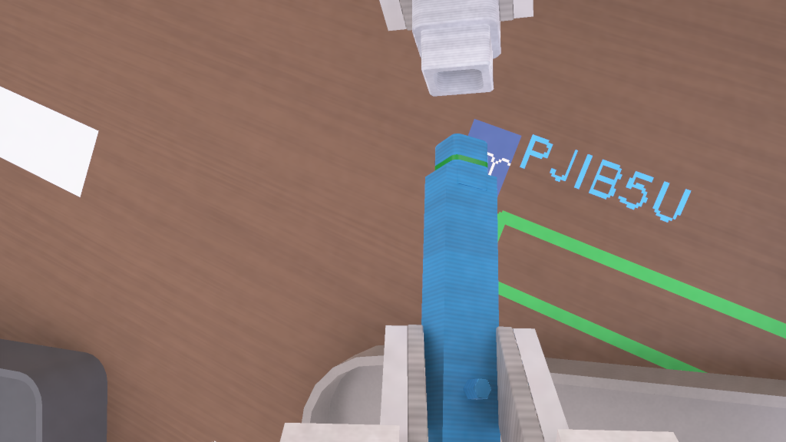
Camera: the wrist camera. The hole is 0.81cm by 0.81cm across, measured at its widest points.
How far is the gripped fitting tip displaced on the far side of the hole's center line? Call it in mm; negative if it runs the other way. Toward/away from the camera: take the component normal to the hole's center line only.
4.4
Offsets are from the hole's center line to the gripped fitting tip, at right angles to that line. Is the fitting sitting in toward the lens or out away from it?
out
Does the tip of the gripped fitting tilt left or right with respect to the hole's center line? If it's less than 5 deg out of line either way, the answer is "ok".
ok
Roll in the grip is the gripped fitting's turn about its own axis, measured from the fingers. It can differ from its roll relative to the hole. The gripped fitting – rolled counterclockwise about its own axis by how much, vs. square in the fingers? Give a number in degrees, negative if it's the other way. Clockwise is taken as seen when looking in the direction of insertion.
-28.6
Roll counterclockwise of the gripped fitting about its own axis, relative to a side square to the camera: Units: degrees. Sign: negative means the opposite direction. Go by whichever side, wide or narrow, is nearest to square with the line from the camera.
-33.7
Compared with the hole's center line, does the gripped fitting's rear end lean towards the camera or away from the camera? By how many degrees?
towards, 5.4 deg
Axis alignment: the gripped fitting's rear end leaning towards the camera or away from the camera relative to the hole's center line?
towards
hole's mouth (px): [458, 81]
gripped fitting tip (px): [461, 144]
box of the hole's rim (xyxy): [431, 68, 484, 93]
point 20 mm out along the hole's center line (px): [461, 194]
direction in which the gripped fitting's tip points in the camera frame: [0.04, -0.95, 0.32]
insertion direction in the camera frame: [0.00, -0.97, 0.24]
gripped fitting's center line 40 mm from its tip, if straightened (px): [466, 382]
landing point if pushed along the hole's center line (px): [460, 92]
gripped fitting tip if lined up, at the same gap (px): [459, 135]
